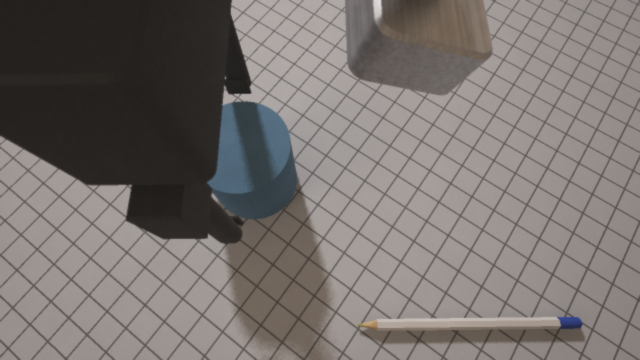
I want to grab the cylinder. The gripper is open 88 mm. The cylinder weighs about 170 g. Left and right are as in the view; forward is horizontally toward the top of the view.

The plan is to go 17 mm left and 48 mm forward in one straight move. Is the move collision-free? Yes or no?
No
